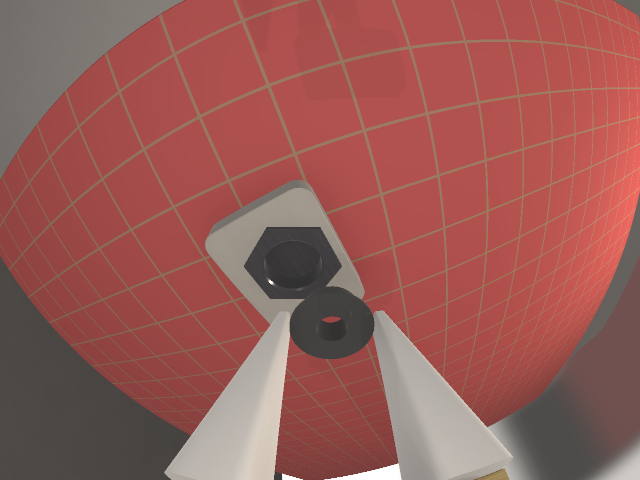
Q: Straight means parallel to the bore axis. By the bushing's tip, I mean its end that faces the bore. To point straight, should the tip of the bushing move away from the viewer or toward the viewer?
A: toward

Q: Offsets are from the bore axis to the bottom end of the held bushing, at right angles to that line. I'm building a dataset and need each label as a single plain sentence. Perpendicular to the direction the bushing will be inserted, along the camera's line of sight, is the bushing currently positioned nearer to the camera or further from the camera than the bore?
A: It is positioned further from the camera.

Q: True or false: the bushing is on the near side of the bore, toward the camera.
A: False

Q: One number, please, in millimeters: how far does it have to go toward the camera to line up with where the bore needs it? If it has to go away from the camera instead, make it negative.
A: +14.9 mm

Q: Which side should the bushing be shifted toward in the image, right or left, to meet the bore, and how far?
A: Left, 21.2 mm

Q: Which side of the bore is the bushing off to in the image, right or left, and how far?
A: Right, 21.2 mm

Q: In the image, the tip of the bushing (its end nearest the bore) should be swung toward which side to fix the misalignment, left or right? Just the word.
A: left

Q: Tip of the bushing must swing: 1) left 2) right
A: 1

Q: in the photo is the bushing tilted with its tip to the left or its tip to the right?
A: right
